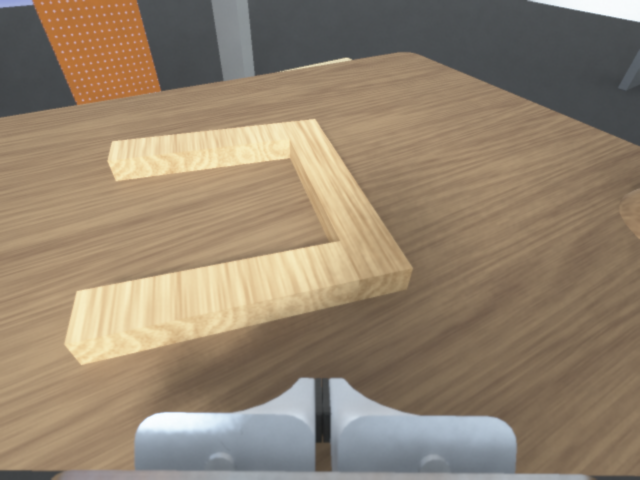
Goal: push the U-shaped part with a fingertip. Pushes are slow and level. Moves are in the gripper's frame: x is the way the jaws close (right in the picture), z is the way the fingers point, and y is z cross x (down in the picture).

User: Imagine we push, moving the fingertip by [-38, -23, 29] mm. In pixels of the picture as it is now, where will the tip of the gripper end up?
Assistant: [219, 289]

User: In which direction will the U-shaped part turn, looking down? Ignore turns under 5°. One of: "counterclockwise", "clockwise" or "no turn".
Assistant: clockwise

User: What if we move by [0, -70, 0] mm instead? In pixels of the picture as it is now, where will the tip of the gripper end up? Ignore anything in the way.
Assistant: [326, 149]
